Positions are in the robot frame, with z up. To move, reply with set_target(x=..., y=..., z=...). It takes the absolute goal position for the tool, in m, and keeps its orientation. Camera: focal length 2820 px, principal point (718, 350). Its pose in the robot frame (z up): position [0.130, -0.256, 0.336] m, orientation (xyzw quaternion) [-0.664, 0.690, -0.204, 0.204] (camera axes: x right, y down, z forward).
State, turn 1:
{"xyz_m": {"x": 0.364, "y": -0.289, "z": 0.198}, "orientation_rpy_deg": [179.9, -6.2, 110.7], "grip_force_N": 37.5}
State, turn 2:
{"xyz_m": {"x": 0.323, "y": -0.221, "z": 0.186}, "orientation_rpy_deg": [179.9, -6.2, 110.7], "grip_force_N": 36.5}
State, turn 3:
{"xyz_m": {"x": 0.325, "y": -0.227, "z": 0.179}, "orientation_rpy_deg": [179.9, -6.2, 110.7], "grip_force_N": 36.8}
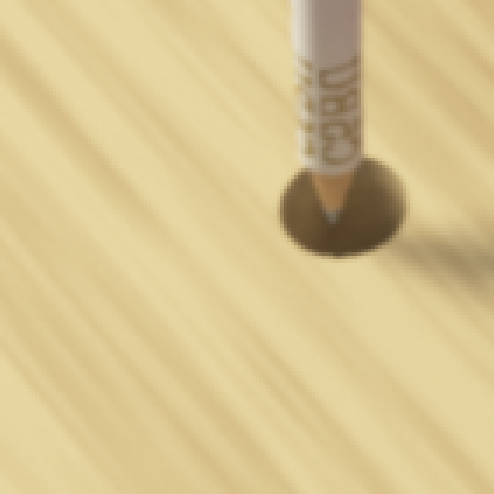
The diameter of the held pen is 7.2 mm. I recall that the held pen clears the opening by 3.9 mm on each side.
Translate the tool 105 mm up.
set_target(x=0.325, y=-0.227, z=0.284)

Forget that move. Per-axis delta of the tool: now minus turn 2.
{"x": 0.002, "y": -0.006, "z": -0.007}

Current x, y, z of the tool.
{"x": 0.325, "y": -0.227, "z": 0.179}

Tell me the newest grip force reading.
36.8 N
